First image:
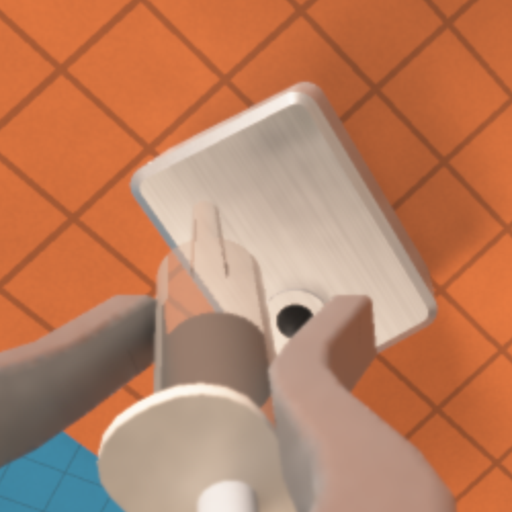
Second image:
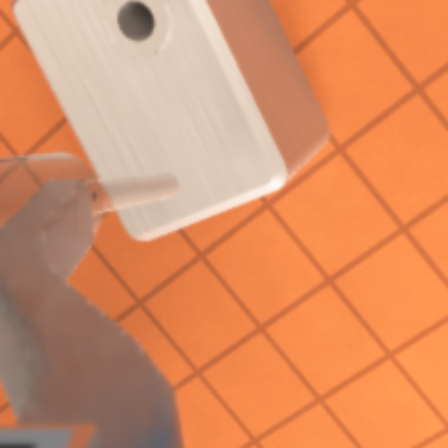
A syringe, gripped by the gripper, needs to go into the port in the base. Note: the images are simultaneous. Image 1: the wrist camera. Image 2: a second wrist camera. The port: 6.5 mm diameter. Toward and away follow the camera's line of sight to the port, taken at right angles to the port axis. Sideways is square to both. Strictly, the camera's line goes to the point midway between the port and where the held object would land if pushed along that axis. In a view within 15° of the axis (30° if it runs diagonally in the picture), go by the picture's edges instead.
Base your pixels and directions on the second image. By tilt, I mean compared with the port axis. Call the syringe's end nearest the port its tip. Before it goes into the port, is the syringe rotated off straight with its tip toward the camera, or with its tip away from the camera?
It's rotated with its tip toward the camera.
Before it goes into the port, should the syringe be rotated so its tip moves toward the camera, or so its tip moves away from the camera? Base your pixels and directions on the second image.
It should be rotated so its tip moves away from the camera.
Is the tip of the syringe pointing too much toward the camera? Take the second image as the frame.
Yes
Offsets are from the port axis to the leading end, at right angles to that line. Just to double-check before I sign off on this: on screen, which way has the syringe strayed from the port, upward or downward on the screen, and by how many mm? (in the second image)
Downward, 24.6 mm
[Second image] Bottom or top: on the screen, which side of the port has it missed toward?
bottom
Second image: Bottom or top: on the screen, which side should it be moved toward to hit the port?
top
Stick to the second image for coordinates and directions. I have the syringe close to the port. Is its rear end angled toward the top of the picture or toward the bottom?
Top
